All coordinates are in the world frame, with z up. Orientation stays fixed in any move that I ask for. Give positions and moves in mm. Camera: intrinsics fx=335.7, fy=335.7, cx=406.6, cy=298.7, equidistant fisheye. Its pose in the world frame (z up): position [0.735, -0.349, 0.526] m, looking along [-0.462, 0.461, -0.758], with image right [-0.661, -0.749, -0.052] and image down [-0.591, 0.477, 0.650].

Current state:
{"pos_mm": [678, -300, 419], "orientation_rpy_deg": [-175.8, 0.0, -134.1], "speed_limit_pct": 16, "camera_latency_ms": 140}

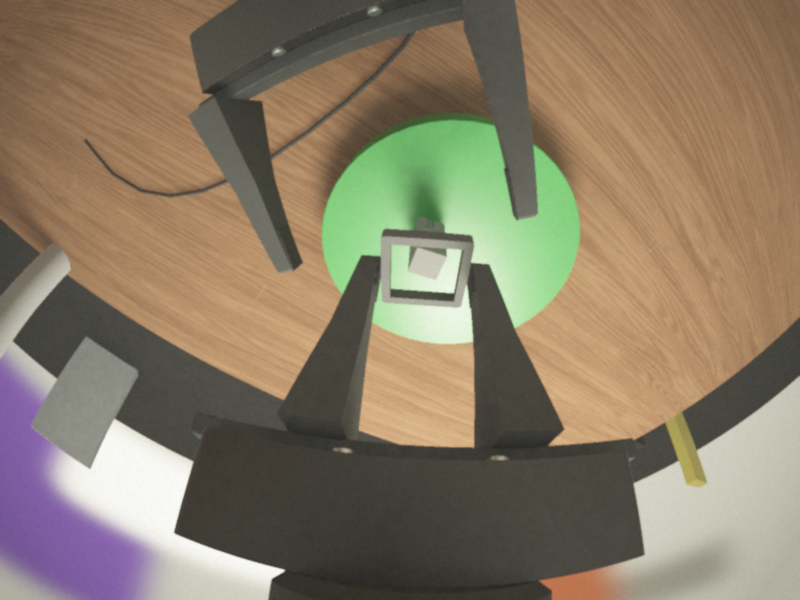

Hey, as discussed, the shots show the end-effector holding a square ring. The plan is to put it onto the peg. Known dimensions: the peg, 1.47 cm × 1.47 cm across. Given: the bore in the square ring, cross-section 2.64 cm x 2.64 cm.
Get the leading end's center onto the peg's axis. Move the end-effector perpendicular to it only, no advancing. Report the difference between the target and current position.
[-12, 8, 0]

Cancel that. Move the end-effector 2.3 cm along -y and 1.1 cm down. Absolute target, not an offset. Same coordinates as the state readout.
[678, -323, 408]
